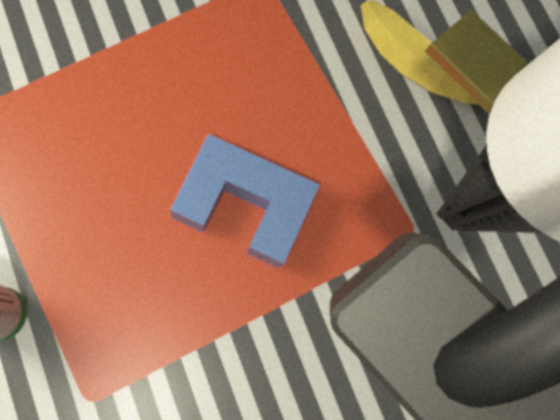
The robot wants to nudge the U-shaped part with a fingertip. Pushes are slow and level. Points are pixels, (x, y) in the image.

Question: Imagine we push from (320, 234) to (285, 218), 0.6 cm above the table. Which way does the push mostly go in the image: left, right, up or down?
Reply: left

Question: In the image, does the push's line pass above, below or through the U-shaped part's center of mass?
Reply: Through it

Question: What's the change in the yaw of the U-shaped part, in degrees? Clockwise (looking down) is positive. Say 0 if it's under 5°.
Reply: 0
